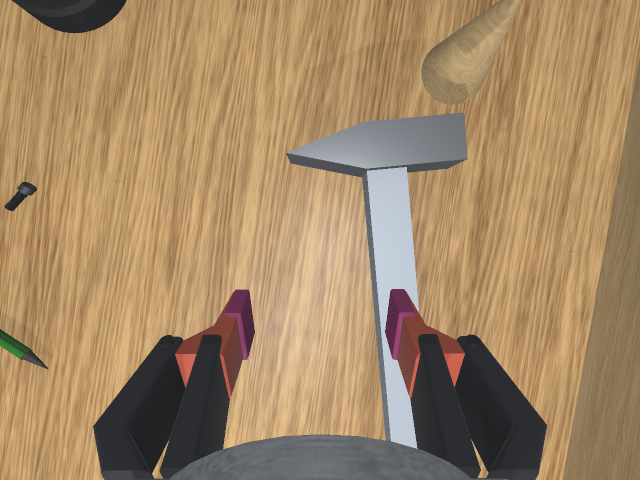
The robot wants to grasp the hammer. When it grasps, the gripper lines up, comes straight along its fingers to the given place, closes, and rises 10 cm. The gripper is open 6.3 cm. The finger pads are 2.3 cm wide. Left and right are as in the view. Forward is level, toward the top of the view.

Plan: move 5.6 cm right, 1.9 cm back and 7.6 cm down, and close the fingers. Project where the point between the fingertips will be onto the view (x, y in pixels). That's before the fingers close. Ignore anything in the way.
(397, 309)

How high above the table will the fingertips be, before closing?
1.6 cm

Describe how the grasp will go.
It swings in the fingers, since they grip too far from its center of mass.
